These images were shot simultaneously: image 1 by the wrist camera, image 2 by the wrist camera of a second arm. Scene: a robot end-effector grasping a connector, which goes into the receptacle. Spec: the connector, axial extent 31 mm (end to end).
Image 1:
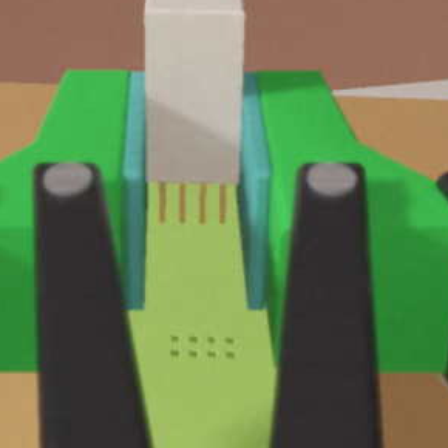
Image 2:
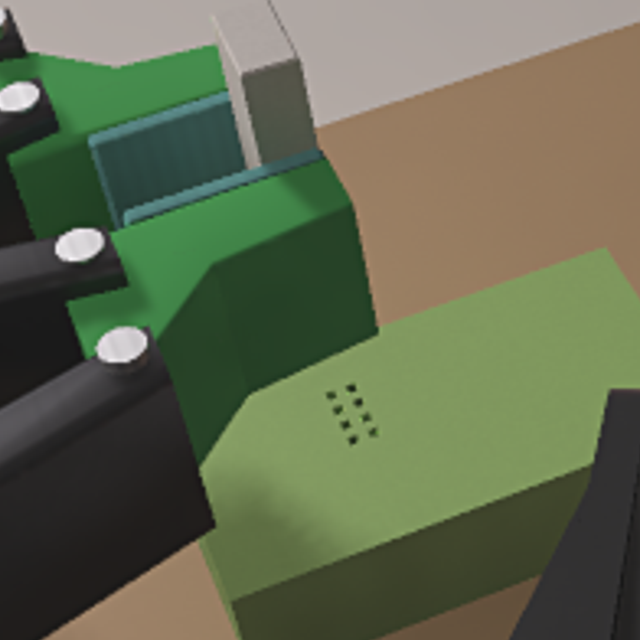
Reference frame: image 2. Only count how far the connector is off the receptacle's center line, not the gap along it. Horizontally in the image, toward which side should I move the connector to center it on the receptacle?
The right.
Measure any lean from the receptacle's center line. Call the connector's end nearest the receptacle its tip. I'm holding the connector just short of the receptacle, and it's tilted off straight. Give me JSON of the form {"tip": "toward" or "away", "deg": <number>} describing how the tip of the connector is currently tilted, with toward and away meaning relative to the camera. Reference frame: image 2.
{"tip": "toward", "deg": 2.4}
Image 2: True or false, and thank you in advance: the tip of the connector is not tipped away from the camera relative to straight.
True
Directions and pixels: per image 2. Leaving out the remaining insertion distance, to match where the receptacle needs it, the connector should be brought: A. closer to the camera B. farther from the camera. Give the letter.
A
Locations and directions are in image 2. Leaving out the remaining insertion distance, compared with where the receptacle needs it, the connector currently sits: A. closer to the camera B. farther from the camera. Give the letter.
B
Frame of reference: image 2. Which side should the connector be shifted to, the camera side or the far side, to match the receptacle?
The camera side, 2 mm.
